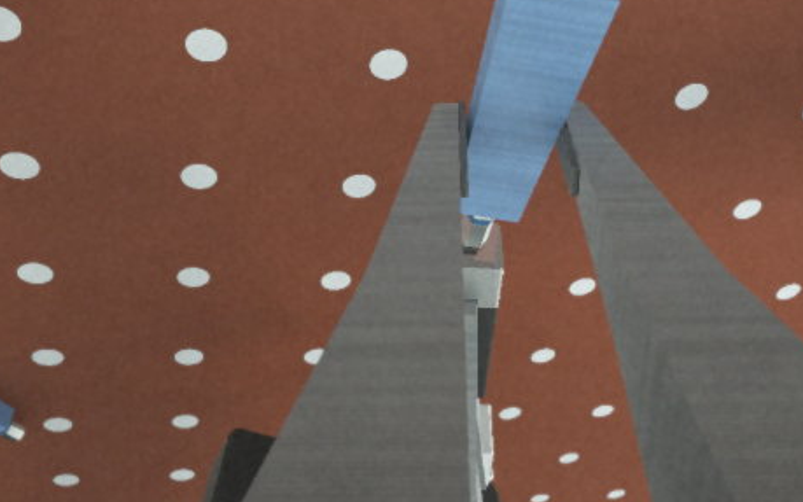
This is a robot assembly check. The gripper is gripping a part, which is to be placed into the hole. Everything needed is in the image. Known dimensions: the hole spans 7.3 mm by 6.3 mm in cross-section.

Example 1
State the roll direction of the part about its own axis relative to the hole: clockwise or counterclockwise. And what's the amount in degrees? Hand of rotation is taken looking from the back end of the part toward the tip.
0°
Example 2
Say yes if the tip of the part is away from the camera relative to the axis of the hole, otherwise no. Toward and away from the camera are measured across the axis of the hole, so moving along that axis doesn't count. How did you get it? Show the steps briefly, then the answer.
Tip at [472, 236], hole at [467, 243]
Gap along the axis ≈ 11.9 mm
Pushed straight in, it lands at [467, 278]
Its miss has a component of 34.6 px toward the camera
Scale that way ≈ 3.32 px/mm
Offset = 34.6 / 3.32 = 10.4 mm
Final answer: no
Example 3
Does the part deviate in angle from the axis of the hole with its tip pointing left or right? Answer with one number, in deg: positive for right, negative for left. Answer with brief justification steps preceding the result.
Tip at [472, 236]
50 mm back along its center line: [538, 42]
If it were straight, that would be at [497, 14]
The difference has a component of 43.4 px right
At about 6.13 px/mm, that's 43.4 / 6.13 = 7.1 mm
Its back end leans asin(7.1 / 50) = 8° that way, so its tip points left
Final answer: -8
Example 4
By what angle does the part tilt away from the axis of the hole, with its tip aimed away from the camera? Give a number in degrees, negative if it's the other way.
+8
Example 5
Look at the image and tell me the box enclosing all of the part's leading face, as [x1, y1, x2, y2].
[458, 225, 486, 248]
